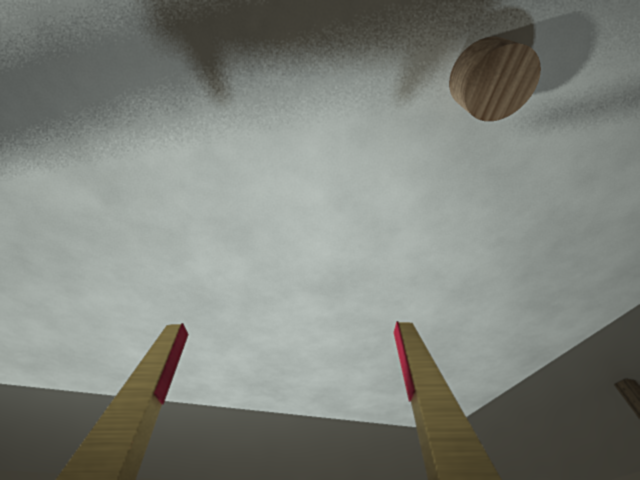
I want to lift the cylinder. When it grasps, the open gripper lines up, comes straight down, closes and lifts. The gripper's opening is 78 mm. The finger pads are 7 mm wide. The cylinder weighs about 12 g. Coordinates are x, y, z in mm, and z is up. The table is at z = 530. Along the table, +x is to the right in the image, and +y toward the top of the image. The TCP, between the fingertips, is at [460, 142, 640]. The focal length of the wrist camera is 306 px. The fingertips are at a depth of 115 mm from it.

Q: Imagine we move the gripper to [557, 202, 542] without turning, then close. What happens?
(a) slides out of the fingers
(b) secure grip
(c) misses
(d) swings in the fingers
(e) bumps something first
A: b

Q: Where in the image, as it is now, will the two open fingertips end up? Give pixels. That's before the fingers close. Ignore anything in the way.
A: [414, 84] and [570, 84]

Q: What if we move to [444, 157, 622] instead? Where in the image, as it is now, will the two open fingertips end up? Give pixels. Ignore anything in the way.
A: [149, 264] and [350, 263]

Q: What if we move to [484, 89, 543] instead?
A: [283, 254] and [390, 254]
